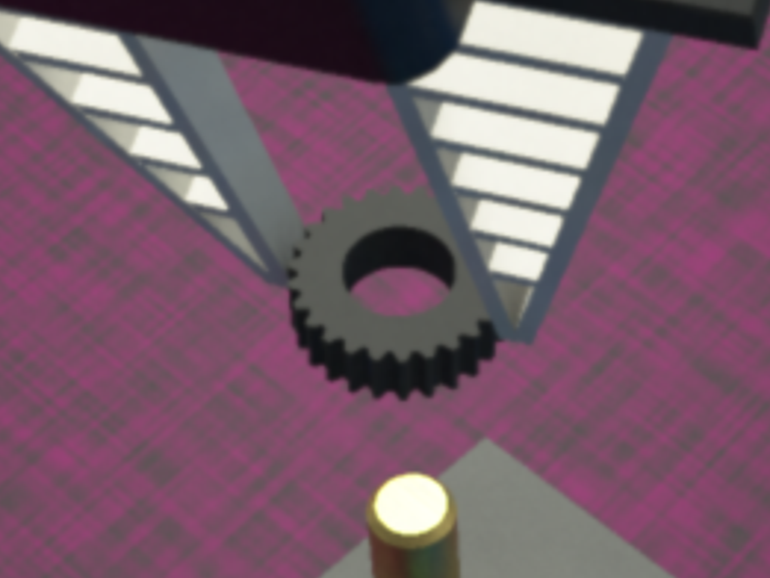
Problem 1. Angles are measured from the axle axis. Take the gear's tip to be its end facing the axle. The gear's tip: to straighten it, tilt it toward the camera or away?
Toward, by 4°.

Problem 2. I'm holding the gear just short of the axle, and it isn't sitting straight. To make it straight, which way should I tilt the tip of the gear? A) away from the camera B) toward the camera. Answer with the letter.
B
